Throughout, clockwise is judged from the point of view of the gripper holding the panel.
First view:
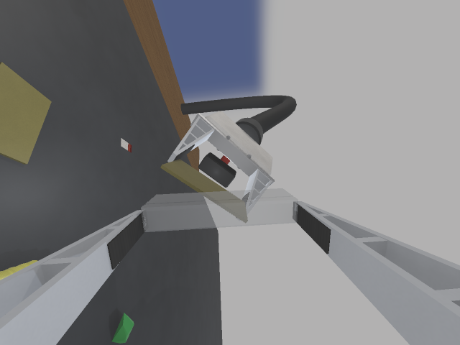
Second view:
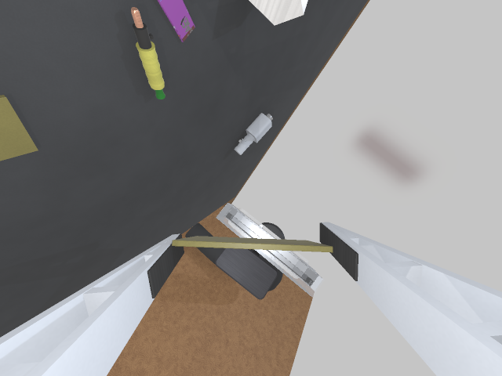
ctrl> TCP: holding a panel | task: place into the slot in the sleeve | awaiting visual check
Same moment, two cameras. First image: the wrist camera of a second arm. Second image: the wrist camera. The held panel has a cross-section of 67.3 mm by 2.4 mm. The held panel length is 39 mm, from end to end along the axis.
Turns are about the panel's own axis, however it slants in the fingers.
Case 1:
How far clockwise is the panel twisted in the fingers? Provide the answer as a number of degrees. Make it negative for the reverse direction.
7
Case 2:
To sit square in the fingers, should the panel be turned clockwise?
no
